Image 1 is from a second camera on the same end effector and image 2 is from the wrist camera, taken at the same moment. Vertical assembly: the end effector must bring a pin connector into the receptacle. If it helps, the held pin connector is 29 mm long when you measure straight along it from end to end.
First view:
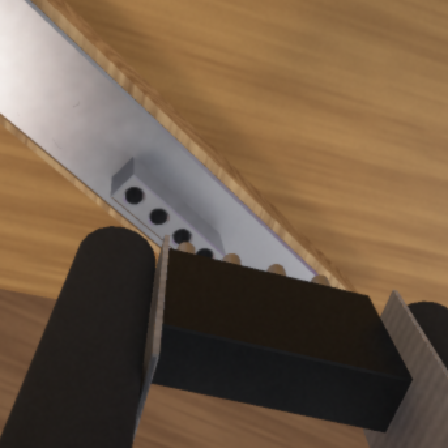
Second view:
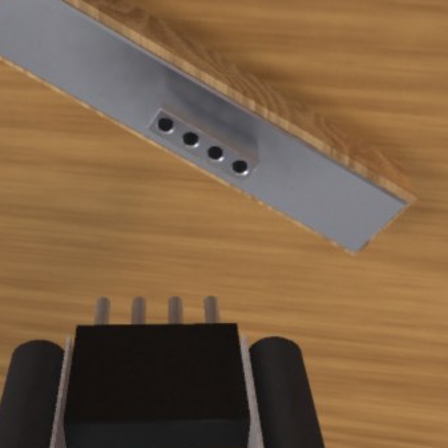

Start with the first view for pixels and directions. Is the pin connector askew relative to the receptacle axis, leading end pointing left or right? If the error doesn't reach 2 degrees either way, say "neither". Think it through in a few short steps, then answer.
Leading end at (253, 266)
20 mm back along its center line: (267, 336)
If it were straight, that would be at (281, 342)
The difference has a component of 12.2 px left
At about 7.16 px/mm, that's 12.2 / 7.16 = 1.7 mm
Its back end leans asin(1.7 / 20) = 5° that way, so its leading end points right
So: Right
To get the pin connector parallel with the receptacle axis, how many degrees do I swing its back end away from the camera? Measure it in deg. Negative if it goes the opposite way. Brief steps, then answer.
If it were straight, the pin connector would be seen about 34° from end-on
It's seen about 29° from end-on
Its back end leans 34 - 29 = 5° towards the camera, so its leading end points away from the camera
So: 5
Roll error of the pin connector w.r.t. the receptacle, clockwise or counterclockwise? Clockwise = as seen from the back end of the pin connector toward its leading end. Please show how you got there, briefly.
Across its leading end, its midline runs from (178, 248) to (326, 284)
Matched to the receptacle, that would run from (199, 215) to (303, 314)
So it's rolled about 31° counterclockwise
So: Counterclockwise
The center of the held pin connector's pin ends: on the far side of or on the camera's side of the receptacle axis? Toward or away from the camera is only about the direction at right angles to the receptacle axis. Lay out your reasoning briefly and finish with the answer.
The first view: leading end at (253, 266), receptacle at (170, 228)
The second view: leading end at (157, 301), receptacle at (203, 147)
Let g be the gap along the axis, d the offset away from the first view's camera, and s the offset to the right in the first view
s ≈ 14.5 mm
In the first view it looks 8.4 mm out along the axis: 0.47 g + 0.88 d - 0.1 s = 8.4
In the second view it looks 34.8 mm out along the axis: 0.56 g - 0.73 d + 0.39 s = 34.8
Solving: g = 39.3 mm, d = -9.8 mm
So: Camera's side
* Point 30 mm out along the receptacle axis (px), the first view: (179, 300)
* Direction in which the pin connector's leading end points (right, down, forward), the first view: [-0.01, -0.38, 0.92]
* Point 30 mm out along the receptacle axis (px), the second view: (198, 222)
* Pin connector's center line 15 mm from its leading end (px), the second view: (157, 363)
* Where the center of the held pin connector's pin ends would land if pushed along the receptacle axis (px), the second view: (171, 190)
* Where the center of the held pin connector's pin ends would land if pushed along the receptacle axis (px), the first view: (221, 178)
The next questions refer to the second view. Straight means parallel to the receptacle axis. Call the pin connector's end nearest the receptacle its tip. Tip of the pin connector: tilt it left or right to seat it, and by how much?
Right by 6°
